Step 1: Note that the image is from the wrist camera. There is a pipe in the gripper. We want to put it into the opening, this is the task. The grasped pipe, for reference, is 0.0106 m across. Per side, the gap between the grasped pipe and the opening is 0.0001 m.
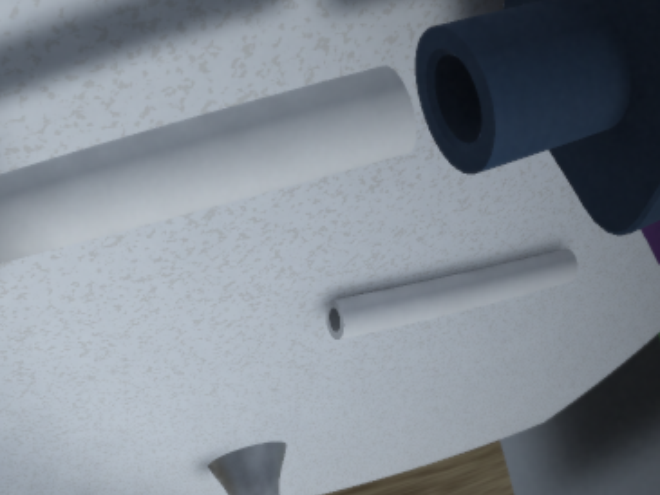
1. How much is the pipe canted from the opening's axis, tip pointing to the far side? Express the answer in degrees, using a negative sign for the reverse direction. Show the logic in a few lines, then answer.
Tip at [395, 109]
50 mm back along its center line: [14, 215]
If it were straight, that would be at [12, 220]
The difference has a component of 3.0 px to the far side
At about 1.33 px/mm, that's 3.0 / 1.33 = 2.3 mm
Its tail end leans asin(2.3 / 50) = 3° that way, so its tip points to the near side
Answer: -3
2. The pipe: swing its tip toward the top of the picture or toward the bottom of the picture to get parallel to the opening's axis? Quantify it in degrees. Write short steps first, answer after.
Tip at [395, 109]
50 mm back along its center line: [14, 215]
If it were straight, that would be at [12, 220]
The difference has a component of 4.9 px toward the top of the picture
At about 8.32 px/mm, that's 4.9 / 8.32 = 0.6 mm
Its tail end leans asin(0.6 / 50) = 1° that way, so its tip points toward the bottom of the picture
Answer: Up, 1°
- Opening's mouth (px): [452, 100]
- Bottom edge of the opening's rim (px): [464, 144]
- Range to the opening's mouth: 8.6 cm
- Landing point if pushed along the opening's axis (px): [448, 94]
